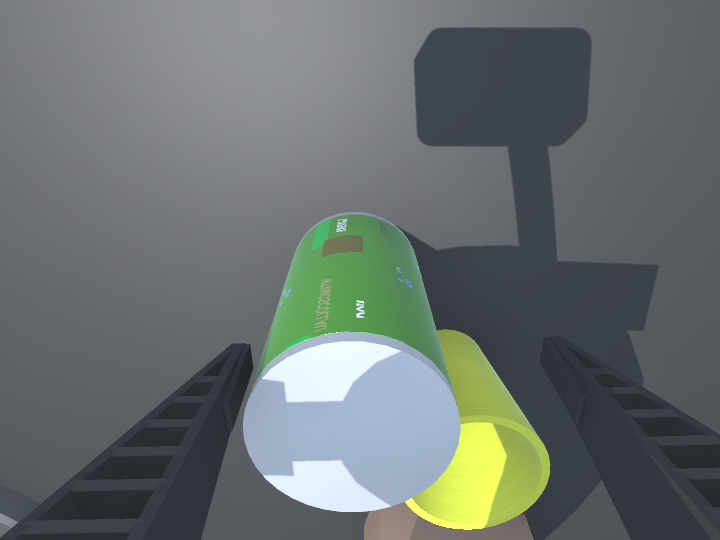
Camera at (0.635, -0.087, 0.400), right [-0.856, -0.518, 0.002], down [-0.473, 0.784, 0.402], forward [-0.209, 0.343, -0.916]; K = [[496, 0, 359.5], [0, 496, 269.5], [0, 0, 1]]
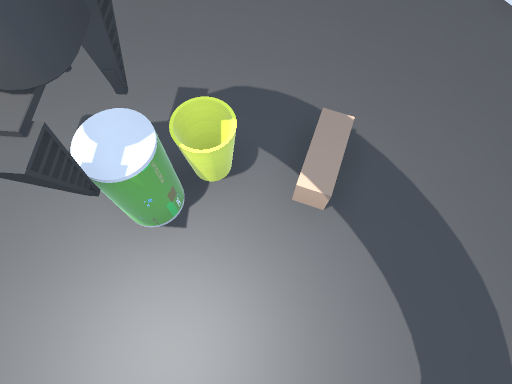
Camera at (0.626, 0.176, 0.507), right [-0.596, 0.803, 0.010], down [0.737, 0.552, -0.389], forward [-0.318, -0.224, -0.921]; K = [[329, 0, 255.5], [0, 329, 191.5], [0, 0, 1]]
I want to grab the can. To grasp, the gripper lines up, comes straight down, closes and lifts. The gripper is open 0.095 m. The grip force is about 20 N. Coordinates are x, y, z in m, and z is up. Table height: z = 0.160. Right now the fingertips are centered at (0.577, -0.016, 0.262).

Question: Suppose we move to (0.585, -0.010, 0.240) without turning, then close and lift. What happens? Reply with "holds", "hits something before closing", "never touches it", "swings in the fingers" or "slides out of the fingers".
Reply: holds

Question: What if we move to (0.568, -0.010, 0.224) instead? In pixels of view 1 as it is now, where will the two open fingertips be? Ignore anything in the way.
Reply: (284, 323) and (519, 318)

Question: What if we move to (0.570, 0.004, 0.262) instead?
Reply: (246, 405) and (521, 400)

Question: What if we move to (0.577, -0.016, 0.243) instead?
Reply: (262, 327) and (523, 321)

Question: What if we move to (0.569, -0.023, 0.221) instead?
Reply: (298, 295) and (535, 289)

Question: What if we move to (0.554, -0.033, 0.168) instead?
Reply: (345, 246) and (536, 242)

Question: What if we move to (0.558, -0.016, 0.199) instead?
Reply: (316, 296) and (527, 292)

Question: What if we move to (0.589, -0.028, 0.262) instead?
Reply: (234, 311) and (535, 305)
